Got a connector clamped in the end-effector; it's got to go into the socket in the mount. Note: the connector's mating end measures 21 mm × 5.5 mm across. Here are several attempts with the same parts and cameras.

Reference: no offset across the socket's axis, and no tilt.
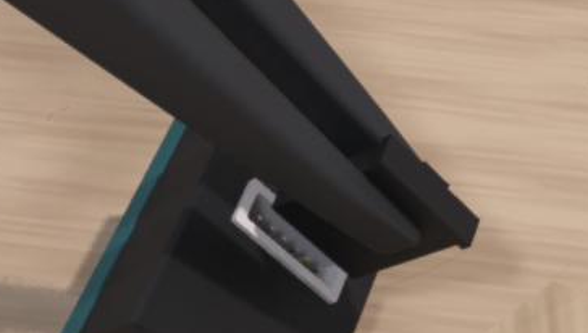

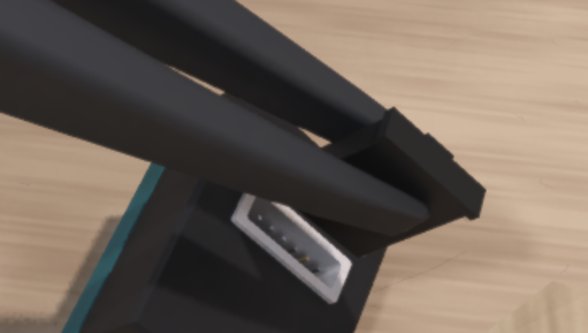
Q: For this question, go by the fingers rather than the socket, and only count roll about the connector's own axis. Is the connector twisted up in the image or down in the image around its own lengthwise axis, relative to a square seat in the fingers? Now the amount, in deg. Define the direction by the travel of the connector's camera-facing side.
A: up, 9°

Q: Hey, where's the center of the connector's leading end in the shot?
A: (319, 213)

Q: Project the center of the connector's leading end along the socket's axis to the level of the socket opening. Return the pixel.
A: (280, 227)

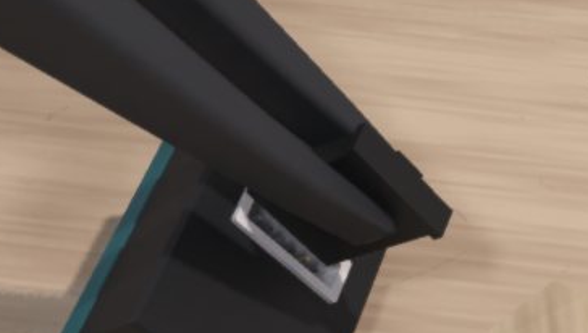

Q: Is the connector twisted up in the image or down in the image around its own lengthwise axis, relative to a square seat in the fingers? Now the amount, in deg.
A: up, 6°

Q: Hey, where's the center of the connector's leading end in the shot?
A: (292, 219)

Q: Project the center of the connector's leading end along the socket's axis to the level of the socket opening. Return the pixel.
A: (283, 222)

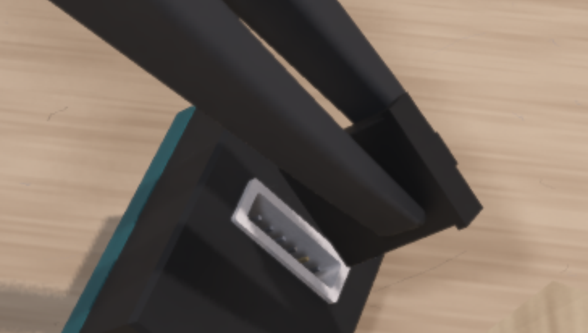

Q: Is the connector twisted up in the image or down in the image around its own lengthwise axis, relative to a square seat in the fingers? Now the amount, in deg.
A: up, 19°

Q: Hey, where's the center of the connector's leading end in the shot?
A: (320, 211)

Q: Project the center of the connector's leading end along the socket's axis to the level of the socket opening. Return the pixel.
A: (275, 228)

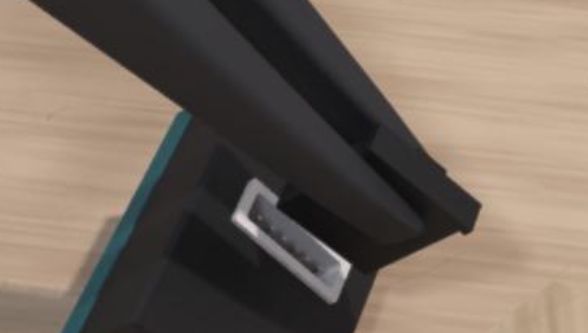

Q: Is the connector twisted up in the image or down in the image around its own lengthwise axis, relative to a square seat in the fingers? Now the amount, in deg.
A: 0°

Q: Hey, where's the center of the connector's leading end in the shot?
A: (326, 231)

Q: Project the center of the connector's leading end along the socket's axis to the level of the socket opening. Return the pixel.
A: (296, 241)

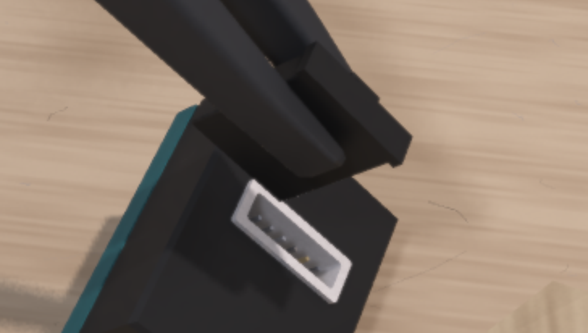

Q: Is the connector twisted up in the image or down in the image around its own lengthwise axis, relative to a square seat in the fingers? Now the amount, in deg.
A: down, 7°

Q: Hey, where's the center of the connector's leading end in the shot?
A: (241, 152)

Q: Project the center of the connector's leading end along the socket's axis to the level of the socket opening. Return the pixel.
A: (205, 168)

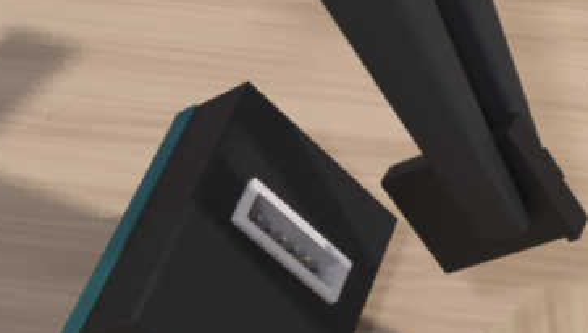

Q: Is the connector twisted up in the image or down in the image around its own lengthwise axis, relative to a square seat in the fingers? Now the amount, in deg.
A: down, 5°

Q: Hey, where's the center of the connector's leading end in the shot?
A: (418, 220)

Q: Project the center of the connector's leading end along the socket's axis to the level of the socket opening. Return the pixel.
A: (336, 249)
